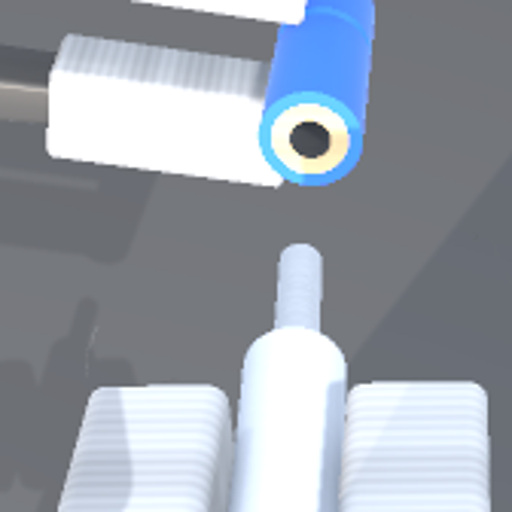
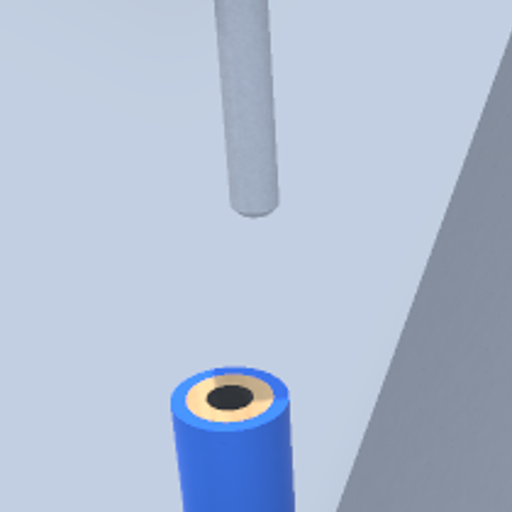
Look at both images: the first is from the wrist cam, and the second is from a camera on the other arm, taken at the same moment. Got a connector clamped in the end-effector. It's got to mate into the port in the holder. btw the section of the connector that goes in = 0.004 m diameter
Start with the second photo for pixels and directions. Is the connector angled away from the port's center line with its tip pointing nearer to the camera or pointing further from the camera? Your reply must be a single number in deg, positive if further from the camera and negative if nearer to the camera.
-3
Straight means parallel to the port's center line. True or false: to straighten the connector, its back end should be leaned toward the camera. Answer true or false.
true
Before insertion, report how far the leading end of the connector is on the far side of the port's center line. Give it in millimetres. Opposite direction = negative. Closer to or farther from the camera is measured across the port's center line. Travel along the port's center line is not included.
0.4
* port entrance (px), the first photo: (310, 139)
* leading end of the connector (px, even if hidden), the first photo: (301, 258)
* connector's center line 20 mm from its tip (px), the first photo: (293, 383)
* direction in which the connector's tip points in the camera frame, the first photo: [-0.03, -0.61, 0.79]
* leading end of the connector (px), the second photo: (255, 210)
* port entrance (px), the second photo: (229, 398)
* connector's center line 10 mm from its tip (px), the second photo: (246, 85)
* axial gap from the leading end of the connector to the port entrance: 17.4 mm
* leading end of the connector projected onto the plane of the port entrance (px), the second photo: (267, 393)
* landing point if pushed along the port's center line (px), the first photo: (313, 169)
